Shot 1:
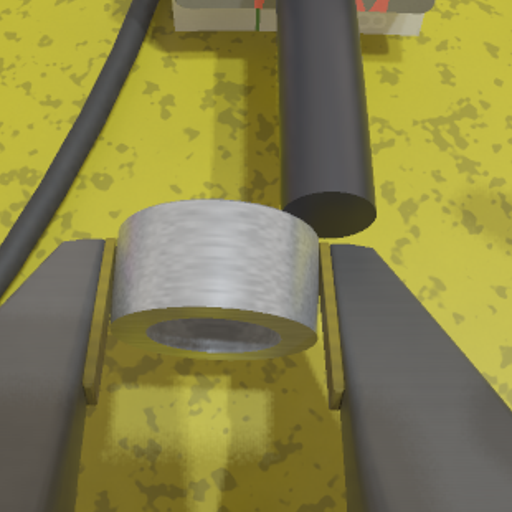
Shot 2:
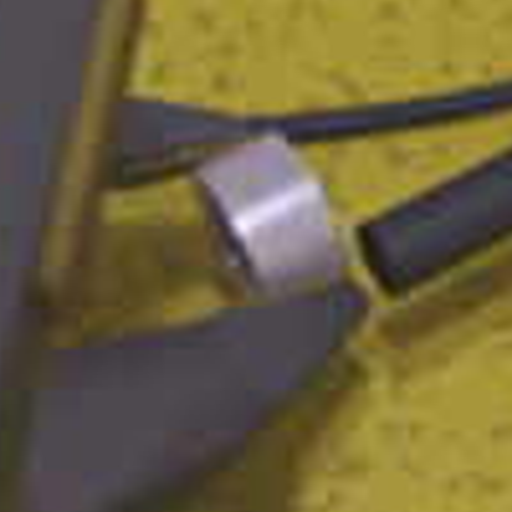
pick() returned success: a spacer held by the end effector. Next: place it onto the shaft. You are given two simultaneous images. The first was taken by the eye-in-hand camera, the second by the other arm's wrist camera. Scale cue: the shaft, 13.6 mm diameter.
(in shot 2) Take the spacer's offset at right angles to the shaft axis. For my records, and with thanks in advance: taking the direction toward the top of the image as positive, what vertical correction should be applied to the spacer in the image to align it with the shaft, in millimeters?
-12.5 mm
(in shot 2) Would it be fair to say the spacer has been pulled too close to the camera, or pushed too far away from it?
pushed
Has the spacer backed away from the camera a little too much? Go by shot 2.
Yes
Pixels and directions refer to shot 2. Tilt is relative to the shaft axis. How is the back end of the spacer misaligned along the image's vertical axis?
Tilted down
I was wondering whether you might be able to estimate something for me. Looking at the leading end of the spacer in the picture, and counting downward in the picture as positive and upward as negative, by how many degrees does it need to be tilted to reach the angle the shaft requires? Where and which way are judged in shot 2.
+2°
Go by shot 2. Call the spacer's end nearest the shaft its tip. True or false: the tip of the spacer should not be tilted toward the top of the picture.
True
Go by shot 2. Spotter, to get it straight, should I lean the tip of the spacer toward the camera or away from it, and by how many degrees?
Away from the camera, 6°
